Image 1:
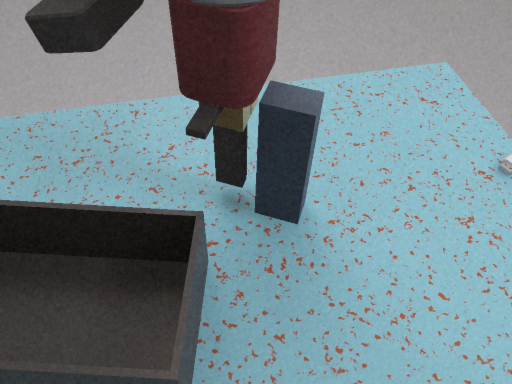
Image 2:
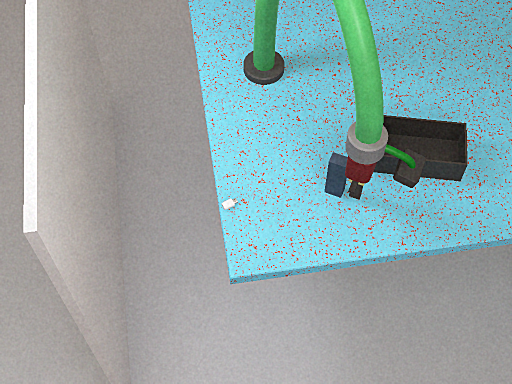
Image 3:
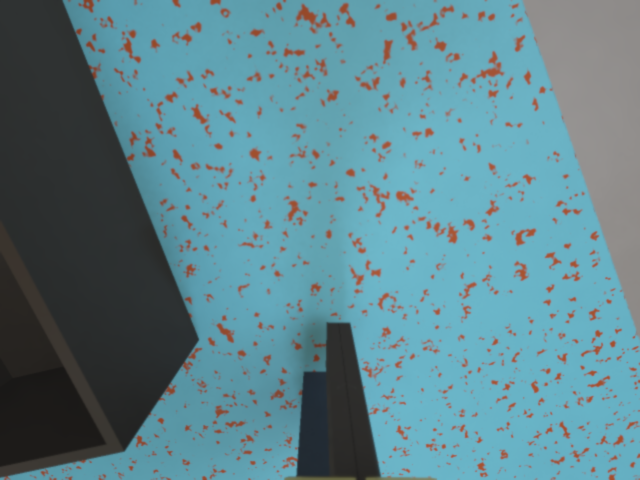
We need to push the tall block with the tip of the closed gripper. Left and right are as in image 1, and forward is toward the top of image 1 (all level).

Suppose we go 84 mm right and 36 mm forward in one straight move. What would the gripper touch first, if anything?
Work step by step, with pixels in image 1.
Path of the gripper's tip: [231, 179] to [332, 149]
Height above the table: 12 mm to 12 mm
After 13 mm, a finger hits the tall block at [263, 98].
Answer: The tall block
